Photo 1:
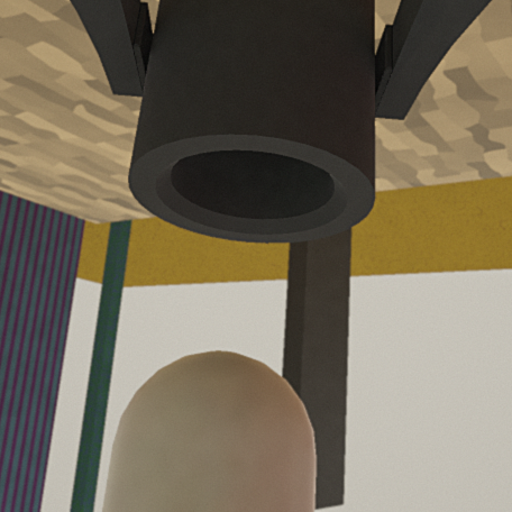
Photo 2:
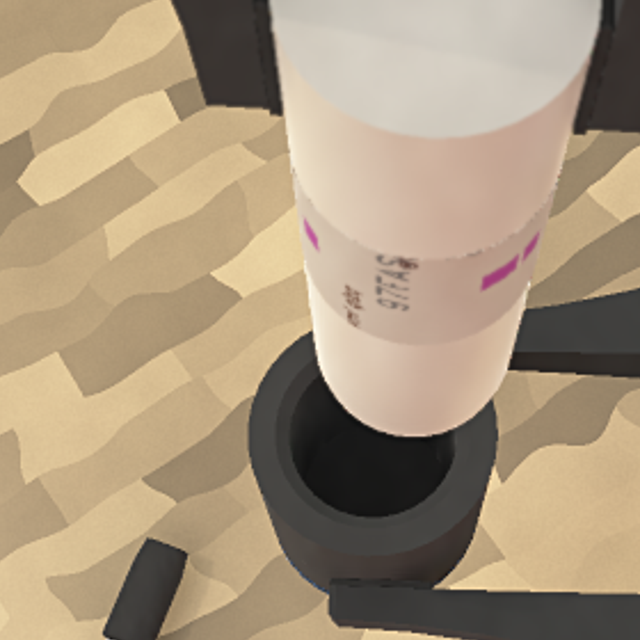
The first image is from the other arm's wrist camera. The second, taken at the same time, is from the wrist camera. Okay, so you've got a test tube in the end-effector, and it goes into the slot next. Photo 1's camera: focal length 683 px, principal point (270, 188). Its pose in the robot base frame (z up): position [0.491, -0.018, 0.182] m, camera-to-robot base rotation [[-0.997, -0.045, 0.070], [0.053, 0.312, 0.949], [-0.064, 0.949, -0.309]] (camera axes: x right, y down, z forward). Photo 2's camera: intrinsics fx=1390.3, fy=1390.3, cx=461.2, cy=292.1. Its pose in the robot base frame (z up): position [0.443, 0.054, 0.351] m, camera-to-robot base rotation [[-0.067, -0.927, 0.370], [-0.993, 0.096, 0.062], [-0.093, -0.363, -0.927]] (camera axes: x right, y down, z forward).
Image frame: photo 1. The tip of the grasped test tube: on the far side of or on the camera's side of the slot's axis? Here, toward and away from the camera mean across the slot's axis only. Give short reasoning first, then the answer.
Photo 1: tip at (224, 355), slot at (251, 197)
Photo 2: tip at (412, 368), slot at (373, 431)
Let g be the gap along the axis, d the offset away from photo 1's camera, and s the offset to the right in photo 1
s ≈ -1.8 mm
In photo 1 it looks 20.7 mm out along the axis: 0.9 g + 0.43 d = 20.7
In photo 2 it looks 5.5 mm across the axis (right is positive): -0.99 d - 0.11 s = 5.5
Solving: g = 25.6 mm, d = -5.4 mm
Final answer: Camera's side

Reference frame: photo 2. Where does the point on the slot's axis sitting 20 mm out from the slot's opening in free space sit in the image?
(371, 391)

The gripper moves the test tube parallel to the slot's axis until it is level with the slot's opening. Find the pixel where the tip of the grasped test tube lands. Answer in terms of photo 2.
(409, 422)

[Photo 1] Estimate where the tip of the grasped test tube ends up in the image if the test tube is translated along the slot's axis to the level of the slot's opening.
(241, 181)

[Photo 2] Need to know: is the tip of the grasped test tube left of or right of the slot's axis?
Right

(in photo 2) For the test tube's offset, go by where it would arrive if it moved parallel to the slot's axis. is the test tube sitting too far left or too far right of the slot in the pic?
too far right
